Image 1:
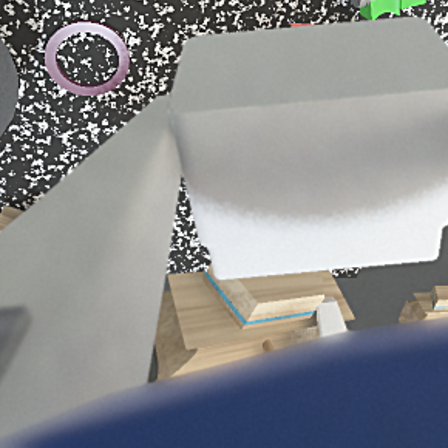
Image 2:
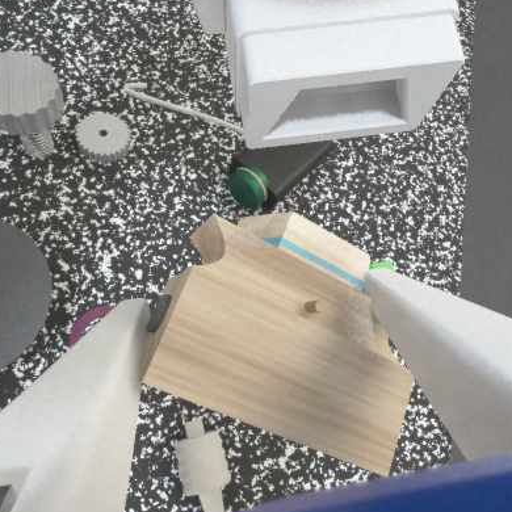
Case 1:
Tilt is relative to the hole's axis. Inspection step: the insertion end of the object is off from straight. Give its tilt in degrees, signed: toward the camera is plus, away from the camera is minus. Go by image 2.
-12°
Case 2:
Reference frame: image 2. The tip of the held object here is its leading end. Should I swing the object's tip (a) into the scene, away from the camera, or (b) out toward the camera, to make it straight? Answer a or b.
b
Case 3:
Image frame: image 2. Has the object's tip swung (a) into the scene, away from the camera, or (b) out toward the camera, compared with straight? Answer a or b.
a
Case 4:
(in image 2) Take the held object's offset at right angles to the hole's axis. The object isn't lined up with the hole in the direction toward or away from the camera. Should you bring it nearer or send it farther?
Nearer
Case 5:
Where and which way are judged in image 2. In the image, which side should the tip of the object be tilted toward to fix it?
Left
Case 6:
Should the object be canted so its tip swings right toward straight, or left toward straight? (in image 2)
Left
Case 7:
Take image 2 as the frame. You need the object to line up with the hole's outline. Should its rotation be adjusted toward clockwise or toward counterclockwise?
It should be adjusted toward counterclockwise.
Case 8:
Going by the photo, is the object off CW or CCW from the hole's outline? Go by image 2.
It's off 21° CW.
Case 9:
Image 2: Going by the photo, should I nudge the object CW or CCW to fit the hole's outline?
Nudge it 21° CCW.
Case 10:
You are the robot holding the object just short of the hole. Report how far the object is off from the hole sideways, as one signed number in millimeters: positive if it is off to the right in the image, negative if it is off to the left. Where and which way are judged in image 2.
-13 mm
